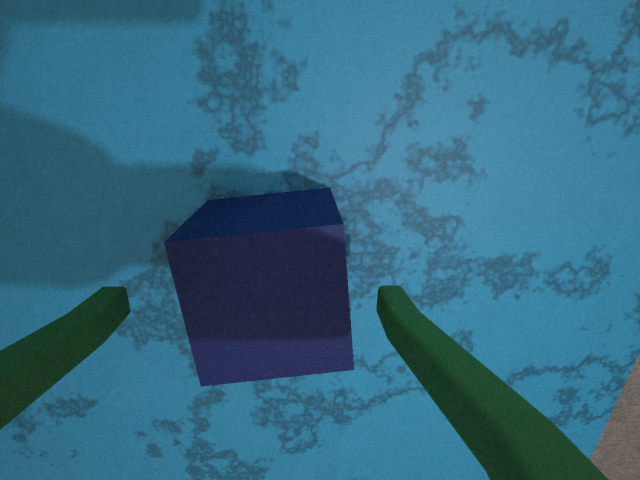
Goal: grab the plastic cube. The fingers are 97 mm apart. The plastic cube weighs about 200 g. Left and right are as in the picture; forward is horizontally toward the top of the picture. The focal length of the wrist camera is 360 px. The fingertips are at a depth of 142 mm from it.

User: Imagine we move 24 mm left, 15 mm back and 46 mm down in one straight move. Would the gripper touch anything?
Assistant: Yes

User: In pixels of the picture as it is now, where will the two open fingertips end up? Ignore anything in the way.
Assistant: [127, 284] and [314, 283]

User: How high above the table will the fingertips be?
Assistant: 5 mm

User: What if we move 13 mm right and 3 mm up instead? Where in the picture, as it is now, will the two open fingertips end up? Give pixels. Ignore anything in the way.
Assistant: [160, 303] and [412, 302]

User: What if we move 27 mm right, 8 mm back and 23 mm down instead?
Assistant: [214, 290] and [423, 290]

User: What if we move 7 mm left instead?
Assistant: [110, 301] and [360, 300]

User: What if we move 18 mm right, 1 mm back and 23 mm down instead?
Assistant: [193, 275] and [406, 275]

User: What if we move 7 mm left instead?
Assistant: [110, 301] and [359, 300]

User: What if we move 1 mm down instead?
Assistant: [129, 300] and [376, 298]
